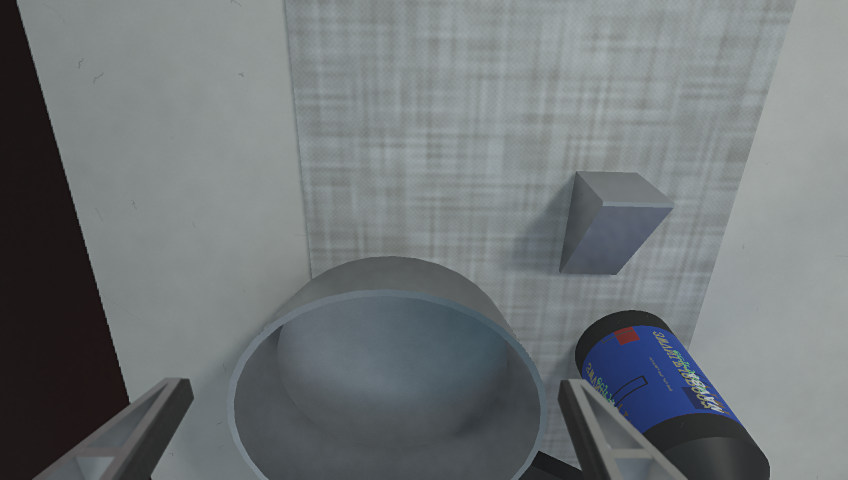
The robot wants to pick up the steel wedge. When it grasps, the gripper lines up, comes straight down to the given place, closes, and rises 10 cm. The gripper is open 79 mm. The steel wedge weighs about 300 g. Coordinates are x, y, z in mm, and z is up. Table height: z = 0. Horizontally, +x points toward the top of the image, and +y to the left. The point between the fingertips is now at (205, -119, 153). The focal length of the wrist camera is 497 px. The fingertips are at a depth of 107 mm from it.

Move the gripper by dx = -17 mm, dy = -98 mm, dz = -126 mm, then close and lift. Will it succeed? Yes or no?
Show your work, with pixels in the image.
Open fingertips: (528, 220) and (698, 221)
Their height above the table: 26 mm
Way in: clear.
The fingers overlap it by 8 mm from their tips.
Width at the pads: 29 mm
Once gripped, the pads press on it head-on.
Weight: about 300 g
Center of mass: (608, 220), 5 mm horizontally from the middle of where it's gripped
The pads can hold that.
Answer: Yes

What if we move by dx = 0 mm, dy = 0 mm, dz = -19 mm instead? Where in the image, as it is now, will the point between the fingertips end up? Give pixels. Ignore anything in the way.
(382, 335)

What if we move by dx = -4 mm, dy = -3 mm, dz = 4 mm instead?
(388, 416)

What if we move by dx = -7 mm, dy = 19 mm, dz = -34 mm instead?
(319, 322)

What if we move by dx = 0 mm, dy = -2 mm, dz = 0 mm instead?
(387, 387)

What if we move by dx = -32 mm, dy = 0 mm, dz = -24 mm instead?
(387, 413)

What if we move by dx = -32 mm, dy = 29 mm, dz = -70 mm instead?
(316, 320)
